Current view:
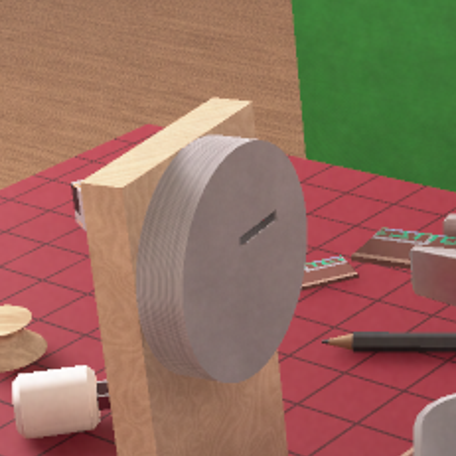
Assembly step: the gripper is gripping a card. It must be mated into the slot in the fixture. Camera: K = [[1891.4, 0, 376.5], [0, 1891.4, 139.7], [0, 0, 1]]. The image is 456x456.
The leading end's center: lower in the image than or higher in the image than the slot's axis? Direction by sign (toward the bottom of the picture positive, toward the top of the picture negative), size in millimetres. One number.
+0.3
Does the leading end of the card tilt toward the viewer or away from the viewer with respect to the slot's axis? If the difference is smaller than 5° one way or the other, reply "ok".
ok
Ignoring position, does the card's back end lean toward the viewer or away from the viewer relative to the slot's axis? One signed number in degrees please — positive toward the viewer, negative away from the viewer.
-0.2
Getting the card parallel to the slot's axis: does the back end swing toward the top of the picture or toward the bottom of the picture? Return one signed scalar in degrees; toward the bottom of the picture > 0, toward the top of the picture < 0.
-0.1
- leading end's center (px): [366, 244]
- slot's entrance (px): [258, 228]
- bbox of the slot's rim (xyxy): [240, 210, 276, 246]
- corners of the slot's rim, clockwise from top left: [240, 238], [275, 210], [276, 219], [241, 246]
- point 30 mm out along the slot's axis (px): [334, 238]
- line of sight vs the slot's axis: 60.7°
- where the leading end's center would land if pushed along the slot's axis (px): [258, 229]
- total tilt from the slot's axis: 0.2°
